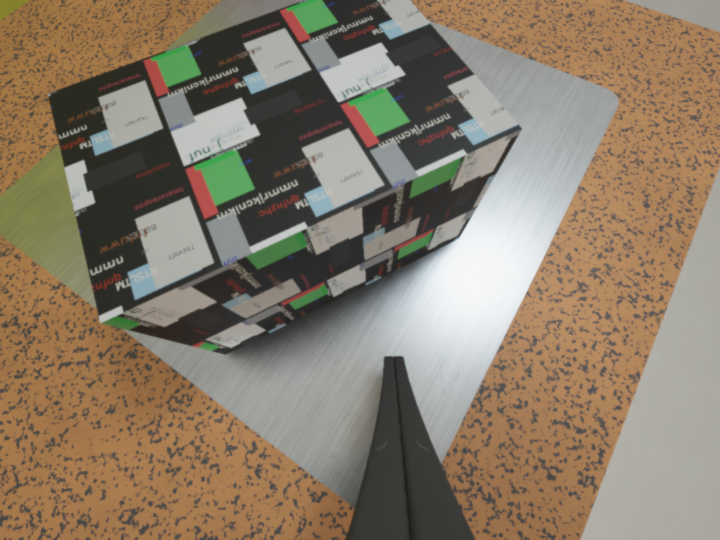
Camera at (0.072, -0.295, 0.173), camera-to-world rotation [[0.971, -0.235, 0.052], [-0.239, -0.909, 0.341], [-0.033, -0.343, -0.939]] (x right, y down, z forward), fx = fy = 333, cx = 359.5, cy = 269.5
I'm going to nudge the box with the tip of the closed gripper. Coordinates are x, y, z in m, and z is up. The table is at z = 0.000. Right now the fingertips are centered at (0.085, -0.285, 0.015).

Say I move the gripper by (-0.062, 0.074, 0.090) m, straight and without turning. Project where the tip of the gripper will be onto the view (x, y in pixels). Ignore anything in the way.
(120, 119)

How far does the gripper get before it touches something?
About 0.060 m

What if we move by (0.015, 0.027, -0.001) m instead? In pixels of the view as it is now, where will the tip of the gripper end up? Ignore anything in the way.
(408, 300)

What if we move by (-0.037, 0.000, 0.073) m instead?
(269, 376)

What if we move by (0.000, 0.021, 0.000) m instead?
(381, 319)
